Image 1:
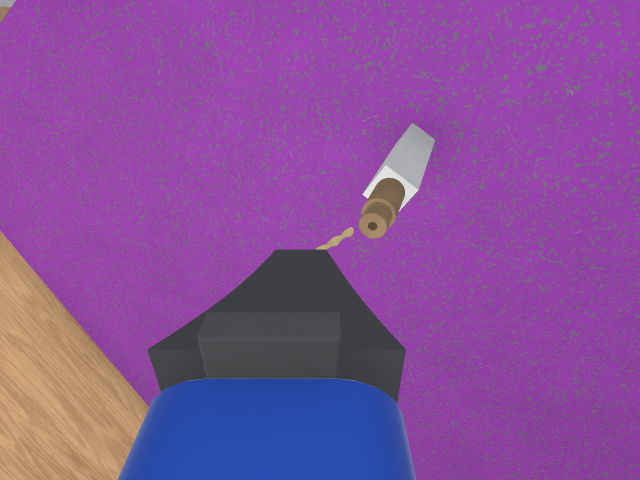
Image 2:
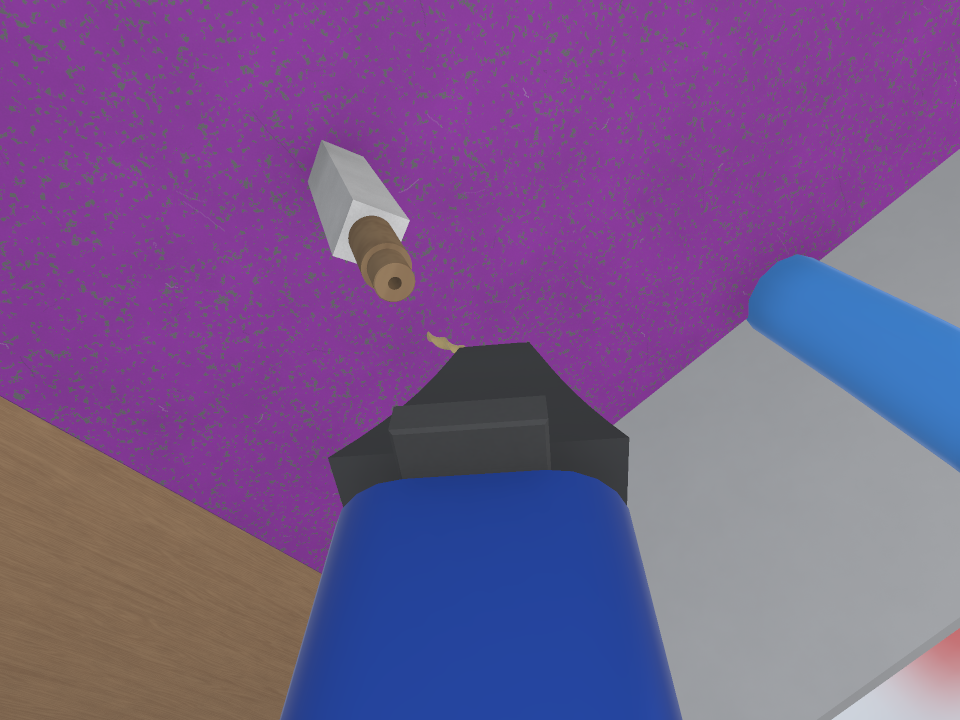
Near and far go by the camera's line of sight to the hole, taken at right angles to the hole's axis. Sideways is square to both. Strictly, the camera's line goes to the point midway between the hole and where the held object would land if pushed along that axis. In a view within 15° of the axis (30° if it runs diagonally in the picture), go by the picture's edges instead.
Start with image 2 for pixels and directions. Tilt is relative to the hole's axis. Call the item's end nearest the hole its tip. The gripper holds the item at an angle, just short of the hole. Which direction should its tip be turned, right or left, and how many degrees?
Right, 24 degrees
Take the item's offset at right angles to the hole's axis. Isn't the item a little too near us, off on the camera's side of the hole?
No
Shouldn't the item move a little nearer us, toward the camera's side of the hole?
Yes
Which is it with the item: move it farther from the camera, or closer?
Move it closer to the camera, 9.9 mm.
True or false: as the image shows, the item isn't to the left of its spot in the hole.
True
